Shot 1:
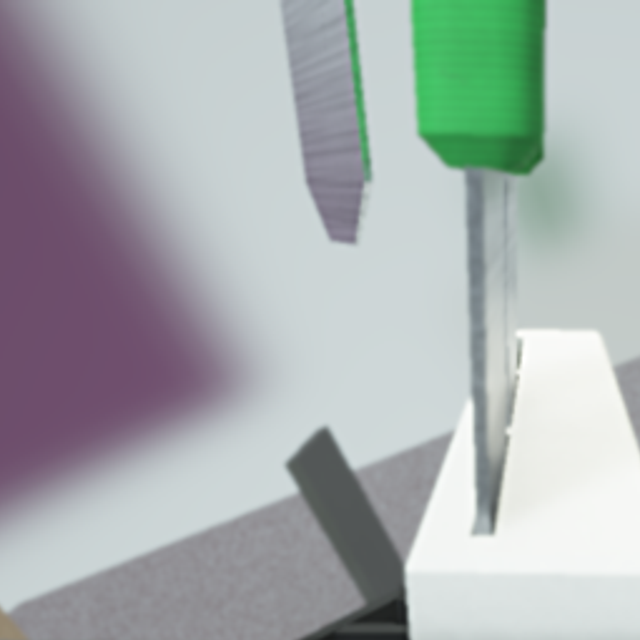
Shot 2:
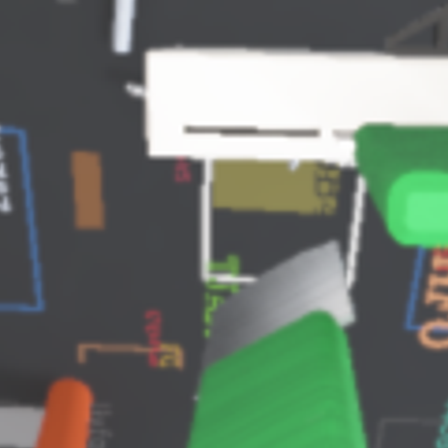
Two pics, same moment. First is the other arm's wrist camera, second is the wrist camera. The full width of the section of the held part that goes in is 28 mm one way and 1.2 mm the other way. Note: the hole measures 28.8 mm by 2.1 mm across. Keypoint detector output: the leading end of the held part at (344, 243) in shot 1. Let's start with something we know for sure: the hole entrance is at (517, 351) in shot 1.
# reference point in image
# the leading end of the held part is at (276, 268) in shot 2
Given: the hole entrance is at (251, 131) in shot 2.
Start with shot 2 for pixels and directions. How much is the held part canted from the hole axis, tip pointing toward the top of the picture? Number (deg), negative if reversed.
2
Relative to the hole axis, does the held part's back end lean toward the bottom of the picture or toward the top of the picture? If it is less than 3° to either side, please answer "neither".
neither
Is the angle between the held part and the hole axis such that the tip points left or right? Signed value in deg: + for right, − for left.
0
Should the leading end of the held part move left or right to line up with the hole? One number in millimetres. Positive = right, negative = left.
-5
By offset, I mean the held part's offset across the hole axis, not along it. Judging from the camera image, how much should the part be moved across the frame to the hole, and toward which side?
5 mm toward the left
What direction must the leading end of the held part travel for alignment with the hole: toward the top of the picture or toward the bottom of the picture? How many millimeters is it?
Up, 26 mm
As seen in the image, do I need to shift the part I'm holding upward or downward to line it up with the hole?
upward
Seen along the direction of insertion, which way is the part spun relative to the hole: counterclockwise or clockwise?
It's spun counterclockwise.
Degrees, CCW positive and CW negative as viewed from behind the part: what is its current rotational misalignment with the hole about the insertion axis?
31°
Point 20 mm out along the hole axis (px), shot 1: (516, 217)
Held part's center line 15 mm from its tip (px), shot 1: (329, 126)
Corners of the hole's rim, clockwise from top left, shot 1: (514, 336), (525, 336), (520, 370), (506, 370)
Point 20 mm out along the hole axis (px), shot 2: (248, 139)
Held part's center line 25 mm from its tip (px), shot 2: (275, 298)
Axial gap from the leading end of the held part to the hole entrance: 16 mm
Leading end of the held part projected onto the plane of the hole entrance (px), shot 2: (276, 255)
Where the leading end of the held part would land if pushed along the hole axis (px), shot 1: (354, 355)
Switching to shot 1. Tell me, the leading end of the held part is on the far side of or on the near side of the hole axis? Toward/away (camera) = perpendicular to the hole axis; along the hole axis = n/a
Near side
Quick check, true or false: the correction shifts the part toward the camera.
False
